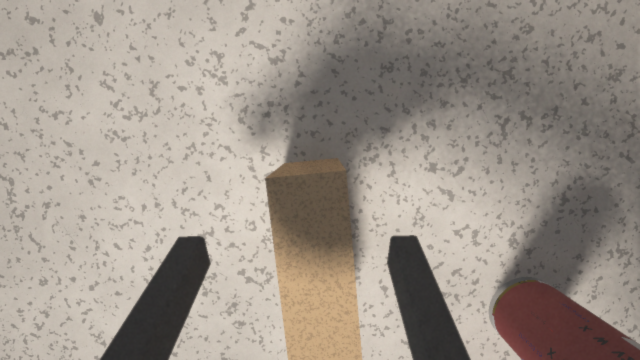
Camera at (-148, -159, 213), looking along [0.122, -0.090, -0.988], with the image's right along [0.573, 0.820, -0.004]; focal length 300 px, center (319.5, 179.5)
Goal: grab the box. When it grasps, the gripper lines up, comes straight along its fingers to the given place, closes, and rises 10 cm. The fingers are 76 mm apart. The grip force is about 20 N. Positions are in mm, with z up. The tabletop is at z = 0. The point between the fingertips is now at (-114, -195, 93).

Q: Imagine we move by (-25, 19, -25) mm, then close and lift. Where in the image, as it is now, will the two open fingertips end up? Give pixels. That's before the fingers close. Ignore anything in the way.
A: (224, 170) and (380, 169)

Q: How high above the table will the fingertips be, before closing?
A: 68 mm

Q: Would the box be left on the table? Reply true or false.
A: false

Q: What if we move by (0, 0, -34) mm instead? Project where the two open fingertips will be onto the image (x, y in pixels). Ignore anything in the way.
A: (231, 226) and (374, 226)

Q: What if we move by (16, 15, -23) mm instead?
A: (269, 242) and (421, 241)

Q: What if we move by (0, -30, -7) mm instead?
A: (162, 281) and (329, 280)

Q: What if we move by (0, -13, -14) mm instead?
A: (198, 254) and (359, 254)
